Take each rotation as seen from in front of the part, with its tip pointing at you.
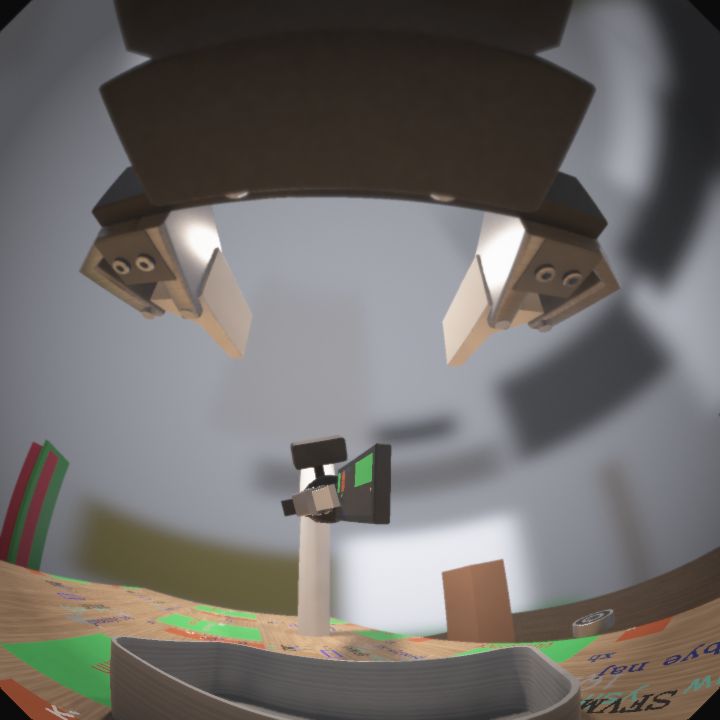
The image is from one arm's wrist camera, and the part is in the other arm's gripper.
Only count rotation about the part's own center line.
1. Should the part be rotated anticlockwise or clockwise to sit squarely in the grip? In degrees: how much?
anticlockwise, 19 degrees
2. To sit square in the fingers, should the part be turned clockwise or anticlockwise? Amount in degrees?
anticlockwise, 19 degrees
